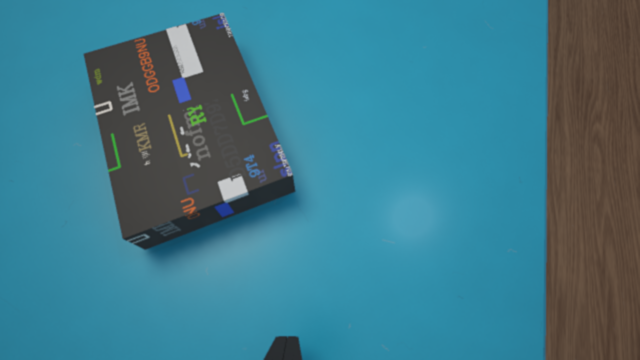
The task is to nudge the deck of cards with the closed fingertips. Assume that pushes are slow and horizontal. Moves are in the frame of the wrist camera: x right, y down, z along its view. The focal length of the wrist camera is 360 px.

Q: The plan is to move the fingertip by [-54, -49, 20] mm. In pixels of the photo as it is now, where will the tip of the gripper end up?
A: [153, 201]

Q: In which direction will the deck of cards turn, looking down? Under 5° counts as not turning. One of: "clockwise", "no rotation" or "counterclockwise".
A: clockwise

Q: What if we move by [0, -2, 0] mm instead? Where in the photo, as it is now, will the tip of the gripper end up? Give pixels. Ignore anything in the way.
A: [287, 344]
